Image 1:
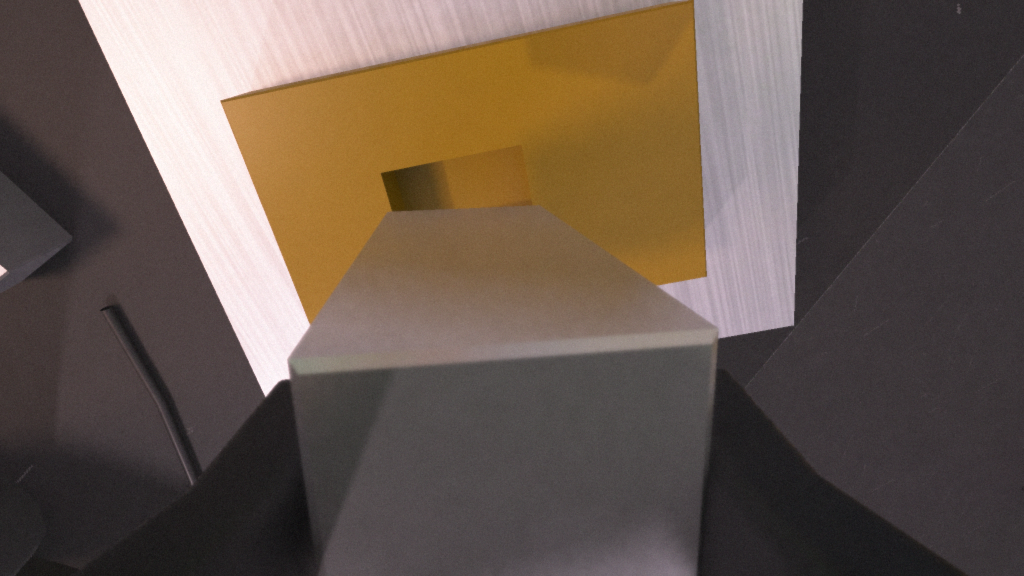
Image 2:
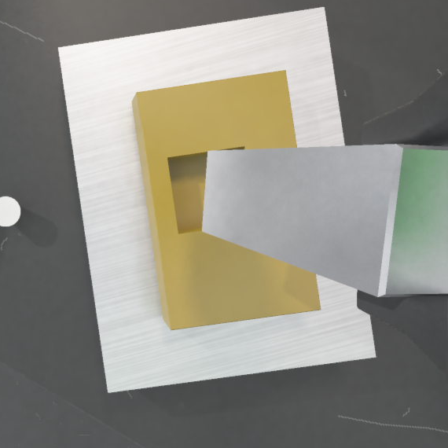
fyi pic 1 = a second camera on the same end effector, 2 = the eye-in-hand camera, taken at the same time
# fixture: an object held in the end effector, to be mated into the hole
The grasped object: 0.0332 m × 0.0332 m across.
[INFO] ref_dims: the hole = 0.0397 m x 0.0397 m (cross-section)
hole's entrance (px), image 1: (466, 226)
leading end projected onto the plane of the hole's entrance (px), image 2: (212, 194)
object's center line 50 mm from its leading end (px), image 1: (485, 366)
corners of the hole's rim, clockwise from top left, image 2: (167, 157), (244, 146), (255, 223), (178, 234)
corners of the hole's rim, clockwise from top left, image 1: (380, 172), (521, 144), (545, 274), (418, 298)
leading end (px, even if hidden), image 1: (468, 280)
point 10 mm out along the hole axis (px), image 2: (217, 189)
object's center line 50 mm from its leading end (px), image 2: (332, 205)
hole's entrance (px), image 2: (211, 190)
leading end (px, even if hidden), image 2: (240, 192)
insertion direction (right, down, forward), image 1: [-0.02, -0.43, 0.90]
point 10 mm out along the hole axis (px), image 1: (464, 238)

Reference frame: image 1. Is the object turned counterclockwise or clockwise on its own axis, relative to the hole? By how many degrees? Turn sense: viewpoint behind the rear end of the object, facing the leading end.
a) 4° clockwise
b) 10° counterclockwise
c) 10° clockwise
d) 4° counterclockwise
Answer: c
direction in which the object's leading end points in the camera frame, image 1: [-0.12, -0.26, 0.96]

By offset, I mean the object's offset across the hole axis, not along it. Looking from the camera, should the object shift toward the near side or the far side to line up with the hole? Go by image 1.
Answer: Far side
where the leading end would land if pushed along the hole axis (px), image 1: (474, 224)

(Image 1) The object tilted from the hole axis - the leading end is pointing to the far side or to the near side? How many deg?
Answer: far side, 11°

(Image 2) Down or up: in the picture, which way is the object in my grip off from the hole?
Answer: down

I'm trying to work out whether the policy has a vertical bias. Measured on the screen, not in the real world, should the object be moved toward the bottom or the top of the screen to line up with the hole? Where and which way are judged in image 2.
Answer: Top

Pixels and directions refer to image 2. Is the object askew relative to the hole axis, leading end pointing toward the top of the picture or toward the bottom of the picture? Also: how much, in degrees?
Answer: up, 7°

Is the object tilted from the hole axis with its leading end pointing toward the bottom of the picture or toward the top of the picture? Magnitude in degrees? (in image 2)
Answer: up, 7°
